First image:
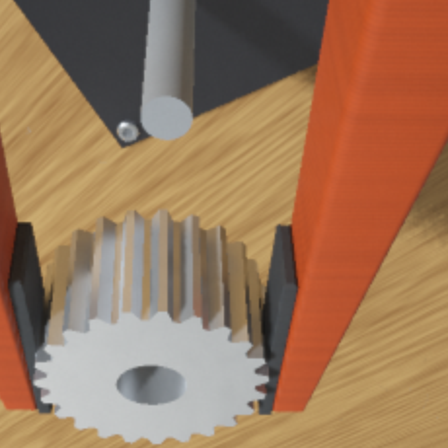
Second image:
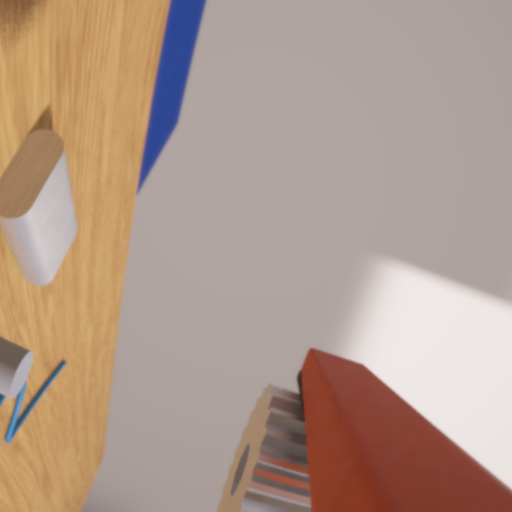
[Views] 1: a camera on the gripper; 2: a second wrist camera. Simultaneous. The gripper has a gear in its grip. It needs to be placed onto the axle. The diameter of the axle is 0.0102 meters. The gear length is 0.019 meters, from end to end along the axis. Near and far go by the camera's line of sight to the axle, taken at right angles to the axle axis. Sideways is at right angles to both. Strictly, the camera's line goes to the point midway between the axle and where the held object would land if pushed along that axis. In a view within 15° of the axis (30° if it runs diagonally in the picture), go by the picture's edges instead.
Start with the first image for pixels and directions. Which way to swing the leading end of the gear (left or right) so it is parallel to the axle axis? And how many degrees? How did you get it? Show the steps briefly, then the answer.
Leading end at [153, 288]
10 mm back along its center line: [152, 337]
If it were straight, that would be at [150, 337]
The difference has a component of 1.9 px right
At about 6.36 px/mm, that's 1.9 / 6.36 = 0.3 mm
Its rear end leans asin(0.3 / 10) = 2° that way, so its leading end points left
=> Right, 2 deg
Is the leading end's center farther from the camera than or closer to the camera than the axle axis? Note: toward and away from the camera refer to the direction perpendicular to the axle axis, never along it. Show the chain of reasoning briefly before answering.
The first image: leading end at [153, 288], axle at [166, 118]
The second image: leading end at [240, 469], axle at [21, 375]
Let g be the gap along the axis, d the offset away from the first image's camera, and s the offset to the right in the first image
s ≈ -0.6 mm
In the first image it looks 26.5 mm out along the axis: 0.61 g + 0.79 d = 26.5
In the second image it looks 43.6 mm out along the axis: 0.97 g + 0.21 d - 0.09 s = 43.6
Solving: g = 45.2 mm, d = -1.3 mm
=> Closer
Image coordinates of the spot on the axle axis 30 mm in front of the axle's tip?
[160, 228]
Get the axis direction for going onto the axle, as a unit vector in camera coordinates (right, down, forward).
[0.03, -0.83, 0.55]
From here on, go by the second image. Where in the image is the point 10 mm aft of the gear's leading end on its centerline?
[290, 484]
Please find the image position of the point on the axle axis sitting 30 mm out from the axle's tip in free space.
[166, 437]
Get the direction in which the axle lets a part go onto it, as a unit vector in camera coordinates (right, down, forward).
[-0.93, -0.37, 0.00]
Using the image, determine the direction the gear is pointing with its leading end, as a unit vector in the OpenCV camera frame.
[-0.94, -0.34, 0.00]
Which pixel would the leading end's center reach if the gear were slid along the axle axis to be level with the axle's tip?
[18, 379]
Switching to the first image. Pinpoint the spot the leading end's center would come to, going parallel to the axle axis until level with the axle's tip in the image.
[163, 114]
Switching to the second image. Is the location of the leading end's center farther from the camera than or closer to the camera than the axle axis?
Closer
